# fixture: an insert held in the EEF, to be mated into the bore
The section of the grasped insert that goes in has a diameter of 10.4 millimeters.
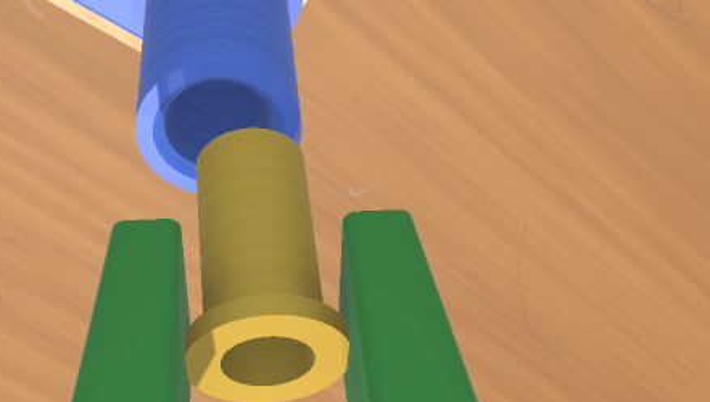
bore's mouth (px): [218, 132]
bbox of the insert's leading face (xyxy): [196, 128, 304, 200]
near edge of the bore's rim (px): [216, 86]
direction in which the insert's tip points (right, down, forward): [-0.06, -0.78, 0.62]
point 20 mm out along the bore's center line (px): [220, 276]
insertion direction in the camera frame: [-0.03, -0.67, 0.74]
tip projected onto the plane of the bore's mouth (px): [248, 142]
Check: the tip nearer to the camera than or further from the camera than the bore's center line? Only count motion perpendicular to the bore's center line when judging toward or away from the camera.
further
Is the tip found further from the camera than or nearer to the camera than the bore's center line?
further
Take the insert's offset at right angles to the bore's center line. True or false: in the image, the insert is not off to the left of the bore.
True
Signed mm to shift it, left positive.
2.9 mm
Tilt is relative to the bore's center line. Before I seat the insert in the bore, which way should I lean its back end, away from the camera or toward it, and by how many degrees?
Toward the camera, by 10 degrees.
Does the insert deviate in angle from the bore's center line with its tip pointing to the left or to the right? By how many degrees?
left, 2 degrees
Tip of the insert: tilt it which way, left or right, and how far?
2° to the right
